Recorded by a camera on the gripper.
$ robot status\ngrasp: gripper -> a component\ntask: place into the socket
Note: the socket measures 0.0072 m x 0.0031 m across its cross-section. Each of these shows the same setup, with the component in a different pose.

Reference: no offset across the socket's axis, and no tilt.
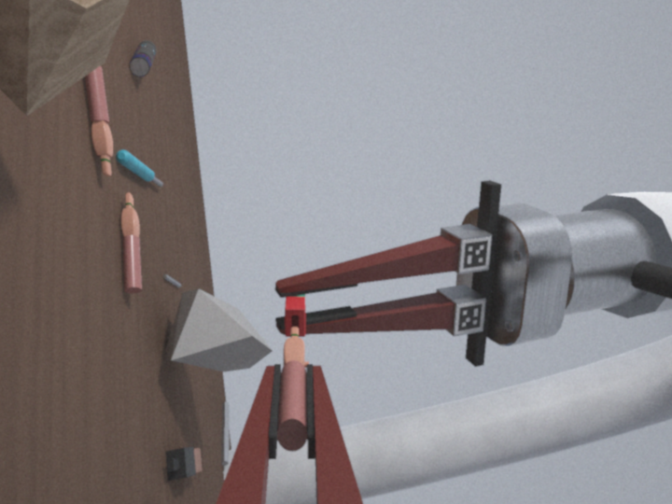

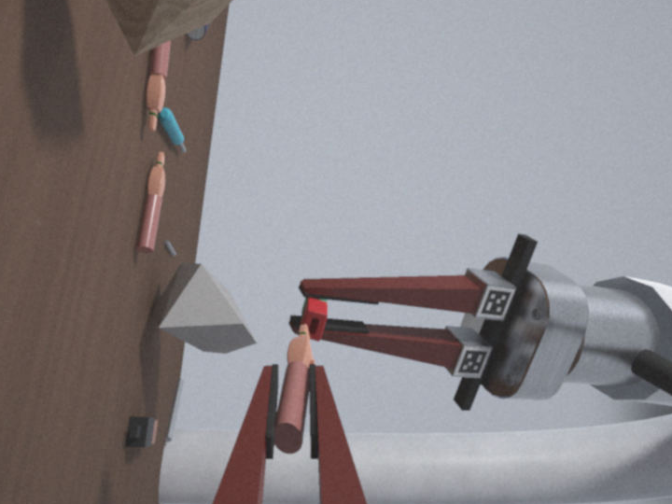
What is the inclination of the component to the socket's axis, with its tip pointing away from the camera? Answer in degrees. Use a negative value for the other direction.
-3
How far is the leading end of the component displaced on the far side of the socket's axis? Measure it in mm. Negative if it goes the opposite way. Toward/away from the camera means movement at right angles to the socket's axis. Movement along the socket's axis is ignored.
-1.0
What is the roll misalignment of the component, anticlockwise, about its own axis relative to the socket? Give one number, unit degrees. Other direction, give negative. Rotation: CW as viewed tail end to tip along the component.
+26
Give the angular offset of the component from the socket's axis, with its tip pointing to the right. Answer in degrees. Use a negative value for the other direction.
+4
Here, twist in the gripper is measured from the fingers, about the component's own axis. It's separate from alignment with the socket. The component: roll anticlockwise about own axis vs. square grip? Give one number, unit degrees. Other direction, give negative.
+11
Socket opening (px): (313, 326)
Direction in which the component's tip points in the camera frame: [0.08, -0.30, 0.95]

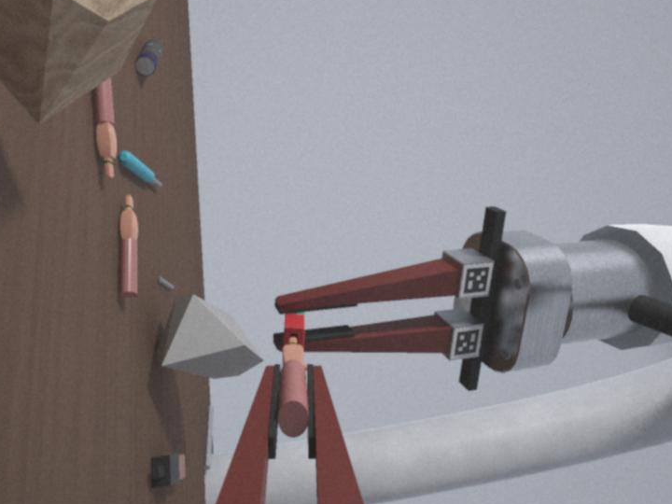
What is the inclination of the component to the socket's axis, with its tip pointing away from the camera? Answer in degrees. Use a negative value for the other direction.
+10
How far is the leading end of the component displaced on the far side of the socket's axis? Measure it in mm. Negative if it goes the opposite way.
-1.4
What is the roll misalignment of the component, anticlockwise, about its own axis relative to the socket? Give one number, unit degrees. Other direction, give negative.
+3
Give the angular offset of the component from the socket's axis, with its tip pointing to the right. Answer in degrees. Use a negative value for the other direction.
-1
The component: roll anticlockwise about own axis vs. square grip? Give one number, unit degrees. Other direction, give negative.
0
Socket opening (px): (293, 341)
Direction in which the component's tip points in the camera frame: [-0.03, -0.10, 0.99]
